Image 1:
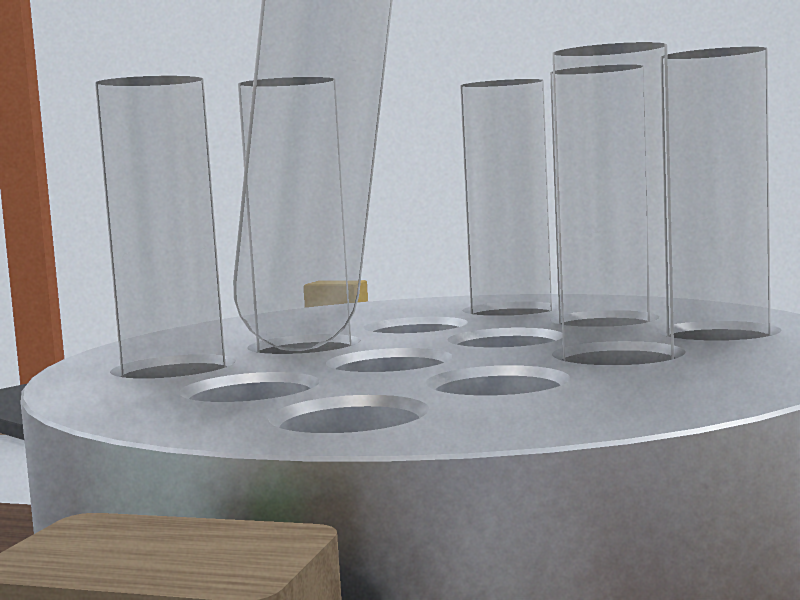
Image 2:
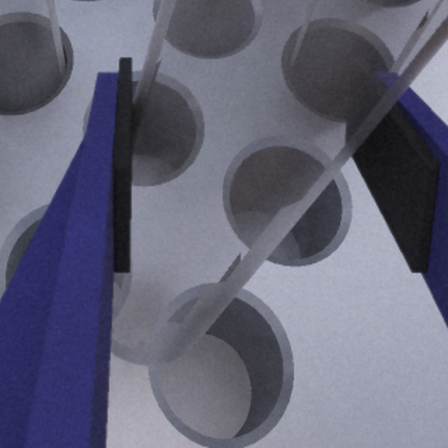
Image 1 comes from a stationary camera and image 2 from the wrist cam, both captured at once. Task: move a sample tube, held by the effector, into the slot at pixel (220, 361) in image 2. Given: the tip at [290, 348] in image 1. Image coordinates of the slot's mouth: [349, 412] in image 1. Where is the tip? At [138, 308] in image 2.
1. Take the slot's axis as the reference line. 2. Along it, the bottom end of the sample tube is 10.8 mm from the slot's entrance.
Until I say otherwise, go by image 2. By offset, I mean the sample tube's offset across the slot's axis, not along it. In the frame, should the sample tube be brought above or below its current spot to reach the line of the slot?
Below

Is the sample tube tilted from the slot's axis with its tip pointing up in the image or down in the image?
Down

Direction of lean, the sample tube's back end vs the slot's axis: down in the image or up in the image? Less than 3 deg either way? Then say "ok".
Up
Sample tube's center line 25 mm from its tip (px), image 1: [302, 230]
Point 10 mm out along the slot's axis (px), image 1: [345, 362]
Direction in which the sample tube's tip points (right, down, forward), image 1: [-0.12, 0.99, 0.11]
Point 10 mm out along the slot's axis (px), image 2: [224, 355]
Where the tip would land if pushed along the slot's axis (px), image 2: [138, 317]
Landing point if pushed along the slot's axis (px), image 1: [293, 399]
